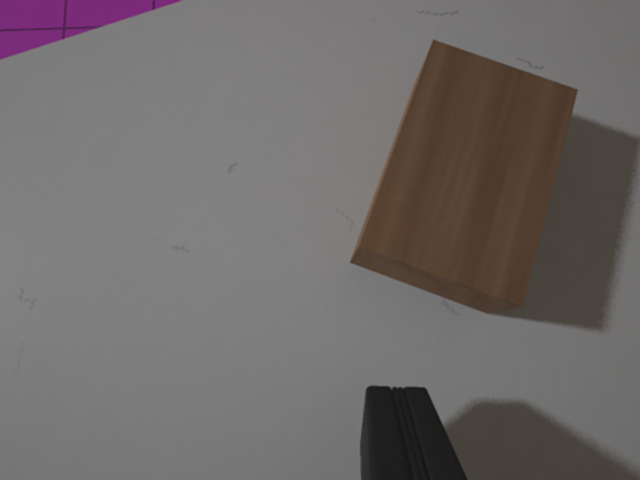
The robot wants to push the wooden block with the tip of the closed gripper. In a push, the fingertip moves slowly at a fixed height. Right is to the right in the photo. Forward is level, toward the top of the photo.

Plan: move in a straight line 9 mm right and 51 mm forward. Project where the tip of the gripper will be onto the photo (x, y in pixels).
[420, 186]

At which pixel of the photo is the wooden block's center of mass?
[460, 178]

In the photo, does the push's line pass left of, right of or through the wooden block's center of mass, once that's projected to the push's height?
Left of it

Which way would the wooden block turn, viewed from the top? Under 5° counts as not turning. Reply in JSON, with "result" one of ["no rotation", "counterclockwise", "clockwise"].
{"result": "clockwise"}

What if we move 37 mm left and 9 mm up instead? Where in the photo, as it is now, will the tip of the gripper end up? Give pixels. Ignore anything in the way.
[202, 426]

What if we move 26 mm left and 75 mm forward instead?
[274, 89]

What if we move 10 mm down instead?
[384, 411]

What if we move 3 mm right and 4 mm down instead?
[402, 415]
